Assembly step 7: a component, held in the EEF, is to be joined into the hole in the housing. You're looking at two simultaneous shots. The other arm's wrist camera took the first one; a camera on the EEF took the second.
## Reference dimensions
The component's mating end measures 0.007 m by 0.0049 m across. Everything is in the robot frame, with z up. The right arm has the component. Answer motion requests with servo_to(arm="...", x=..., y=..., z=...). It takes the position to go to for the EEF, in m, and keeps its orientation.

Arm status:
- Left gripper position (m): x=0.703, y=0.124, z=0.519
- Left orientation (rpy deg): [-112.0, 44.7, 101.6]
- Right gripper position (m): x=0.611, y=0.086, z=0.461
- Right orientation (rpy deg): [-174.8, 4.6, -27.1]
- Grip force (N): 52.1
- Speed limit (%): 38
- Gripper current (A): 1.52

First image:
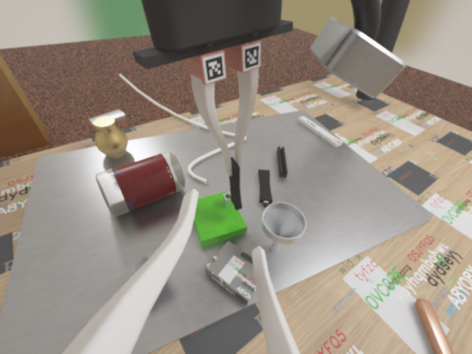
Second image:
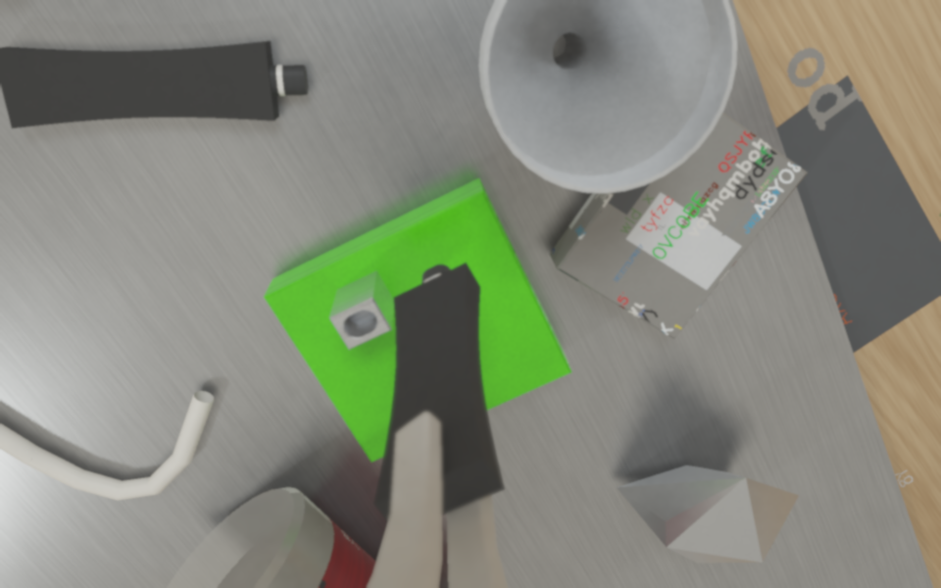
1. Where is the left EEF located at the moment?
x=0.703, y=0.124, z=0.519
